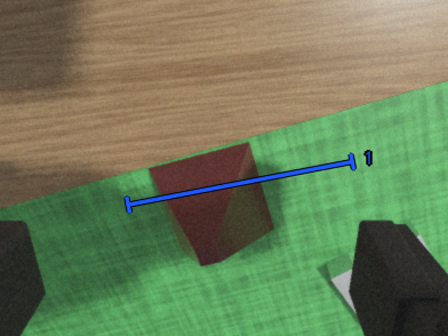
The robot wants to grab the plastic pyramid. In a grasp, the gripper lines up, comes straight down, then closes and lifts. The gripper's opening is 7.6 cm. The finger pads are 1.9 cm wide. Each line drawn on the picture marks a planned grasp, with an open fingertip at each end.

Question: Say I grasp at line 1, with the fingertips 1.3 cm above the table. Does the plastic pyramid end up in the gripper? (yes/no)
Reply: yes
